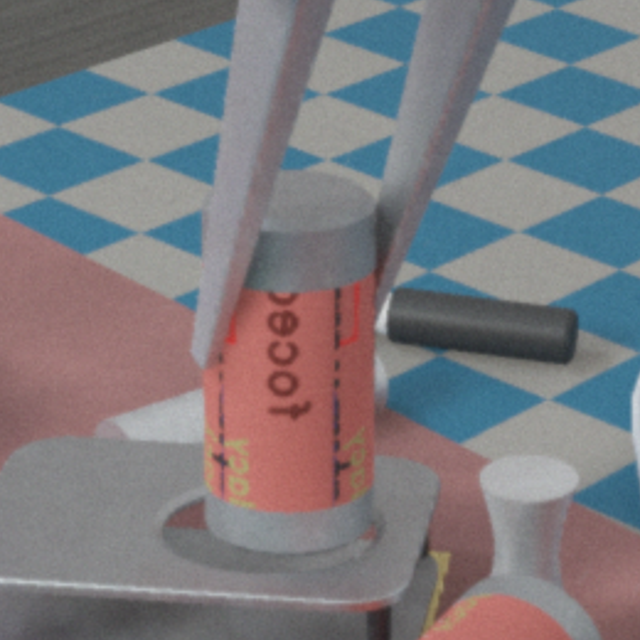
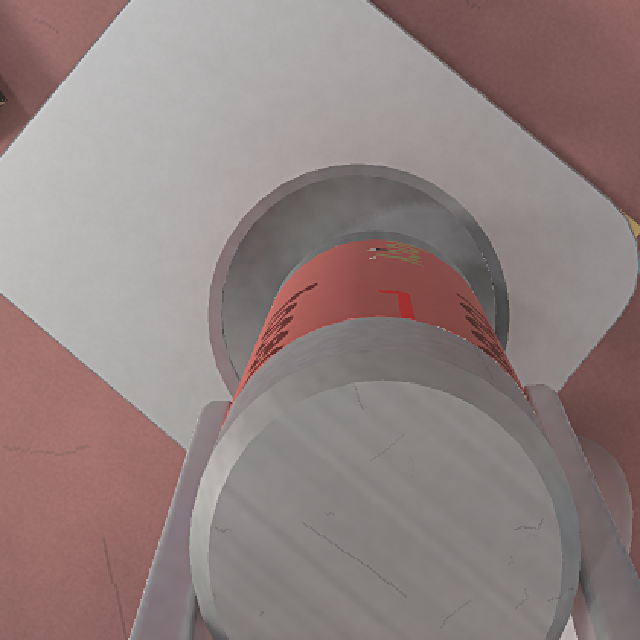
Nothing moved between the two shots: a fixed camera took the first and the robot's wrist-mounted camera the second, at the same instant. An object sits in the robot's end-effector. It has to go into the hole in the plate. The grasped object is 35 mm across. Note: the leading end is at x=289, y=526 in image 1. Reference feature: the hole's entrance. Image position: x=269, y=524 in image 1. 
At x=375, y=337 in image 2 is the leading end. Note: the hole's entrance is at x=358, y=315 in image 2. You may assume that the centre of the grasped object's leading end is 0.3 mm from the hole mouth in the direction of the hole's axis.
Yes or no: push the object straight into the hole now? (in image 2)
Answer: Yes. It's lined up and straight, so push it straight in.
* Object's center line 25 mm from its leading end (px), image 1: x=289, y=417
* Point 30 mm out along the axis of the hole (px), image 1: x=269, y=392
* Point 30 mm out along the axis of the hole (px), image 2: x=358, y=369
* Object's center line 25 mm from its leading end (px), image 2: x=377, y=384
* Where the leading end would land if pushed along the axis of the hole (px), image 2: x=375, y=336
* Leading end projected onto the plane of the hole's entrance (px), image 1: x=289, y=527
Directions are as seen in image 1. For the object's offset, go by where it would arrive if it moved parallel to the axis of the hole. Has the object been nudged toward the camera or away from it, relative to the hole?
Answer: Toward it
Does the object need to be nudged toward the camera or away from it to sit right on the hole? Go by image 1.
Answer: Away from it
